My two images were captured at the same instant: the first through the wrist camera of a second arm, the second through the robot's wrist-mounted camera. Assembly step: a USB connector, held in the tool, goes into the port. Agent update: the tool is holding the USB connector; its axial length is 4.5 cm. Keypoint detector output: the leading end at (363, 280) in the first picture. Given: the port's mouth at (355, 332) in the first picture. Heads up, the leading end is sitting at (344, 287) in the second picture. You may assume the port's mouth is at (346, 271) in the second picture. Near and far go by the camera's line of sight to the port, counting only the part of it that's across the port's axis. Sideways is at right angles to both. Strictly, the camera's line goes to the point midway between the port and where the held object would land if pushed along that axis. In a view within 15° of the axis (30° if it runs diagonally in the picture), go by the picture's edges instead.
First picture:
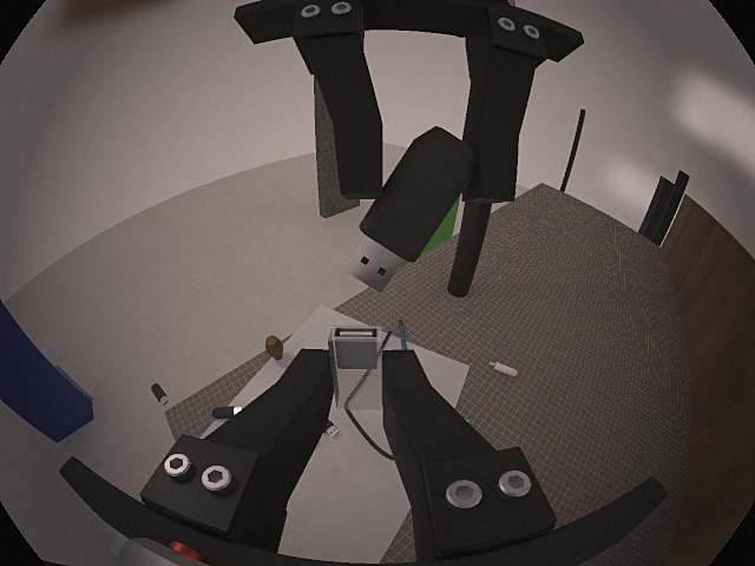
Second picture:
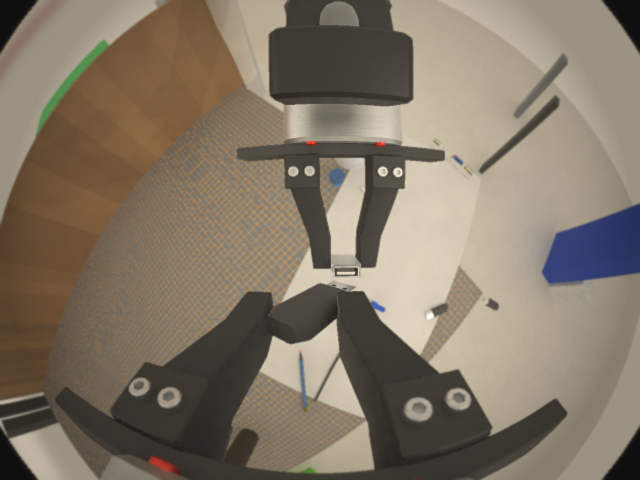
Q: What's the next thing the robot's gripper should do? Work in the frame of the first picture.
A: Tilt the USB connector's tail end 32° left, pivoting on its leading end. Turn it 7° counterclockwise, as seen from its tail end. Shift the USB connector 3 mm left and 4 mm to the near side. Then guide it straight in.

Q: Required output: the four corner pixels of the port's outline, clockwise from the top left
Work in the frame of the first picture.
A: (336, 328), (376, 328), (376, 337), (333, 337)

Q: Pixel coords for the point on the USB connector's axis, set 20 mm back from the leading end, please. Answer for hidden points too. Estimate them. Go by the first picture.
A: (402, 219)

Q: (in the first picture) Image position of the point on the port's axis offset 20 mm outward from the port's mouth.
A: (353, 267)

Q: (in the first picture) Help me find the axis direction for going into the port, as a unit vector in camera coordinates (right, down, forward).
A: [0.00, 0.92, 0.39]

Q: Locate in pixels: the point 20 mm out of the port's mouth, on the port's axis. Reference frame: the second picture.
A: (351, 283)

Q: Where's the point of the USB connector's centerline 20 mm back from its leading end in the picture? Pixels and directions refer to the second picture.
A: (322, 303)

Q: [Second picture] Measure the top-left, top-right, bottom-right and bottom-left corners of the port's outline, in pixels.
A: (334, 267), (357, 267), (357, 275), (334, 276)

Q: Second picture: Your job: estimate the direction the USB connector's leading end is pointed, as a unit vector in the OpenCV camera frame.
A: [0.53, -0.13, 0.84]

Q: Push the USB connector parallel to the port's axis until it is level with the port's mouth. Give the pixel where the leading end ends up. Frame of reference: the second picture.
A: (341, 279)

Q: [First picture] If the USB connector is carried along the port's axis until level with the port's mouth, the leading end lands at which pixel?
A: (364, 325)
